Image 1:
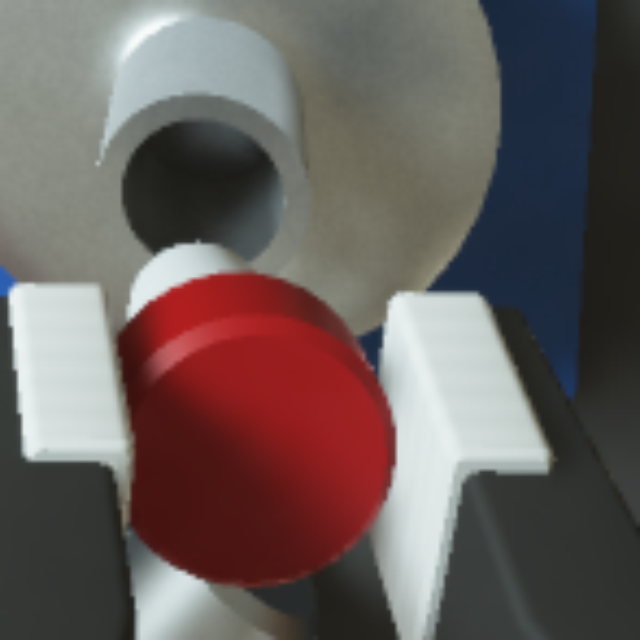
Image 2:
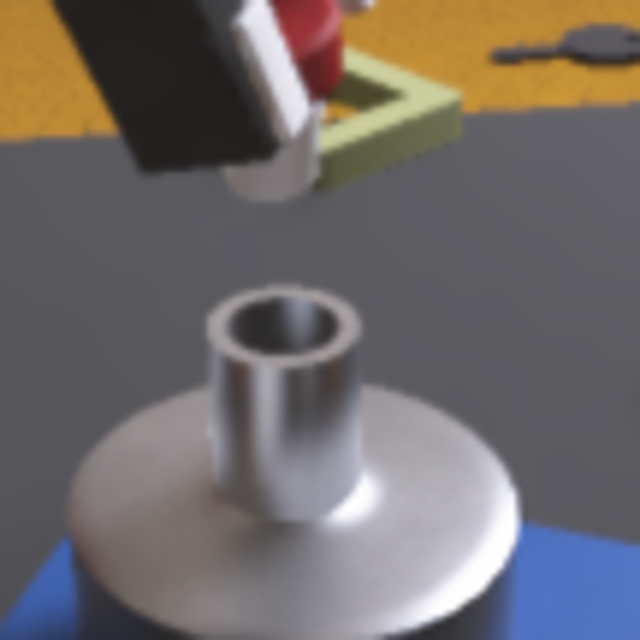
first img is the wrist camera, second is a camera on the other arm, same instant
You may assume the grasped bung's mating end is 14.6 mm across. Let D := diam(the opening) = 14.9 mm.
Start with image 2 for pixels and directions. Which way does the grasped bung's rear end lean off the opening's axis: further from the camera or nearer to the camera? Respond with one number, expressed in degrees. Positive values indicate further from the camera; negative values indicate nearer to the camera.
-11
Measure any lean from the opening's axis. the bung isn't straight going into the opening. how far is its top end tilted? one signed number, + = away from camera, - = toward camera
-11°
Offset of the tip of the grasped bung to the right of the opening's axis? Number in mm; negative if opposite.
-0.7
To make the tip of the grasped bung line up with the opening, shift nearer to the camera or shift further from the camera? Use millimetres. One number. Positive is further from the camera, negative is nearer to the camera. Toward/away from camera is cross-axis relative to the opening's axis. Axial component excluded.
-0.2
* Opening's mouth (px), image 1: [202, 196]
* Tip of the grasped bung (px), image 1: [196, 307]
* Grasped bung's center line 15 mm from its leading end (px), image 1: [232, 399]
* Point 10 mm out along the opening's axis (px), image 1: [199, 241]
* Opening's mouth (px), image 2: [282, 325]
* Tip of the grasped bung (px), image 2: [272, 174]
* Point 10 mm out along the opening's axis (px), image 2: [280, 257]
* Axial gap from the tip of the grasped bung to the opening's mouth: 21.5 mm
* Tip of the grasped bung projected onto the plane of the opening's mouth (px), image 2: [277, 324]
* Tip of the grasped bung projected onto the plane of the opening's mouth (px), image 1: [202, 204]
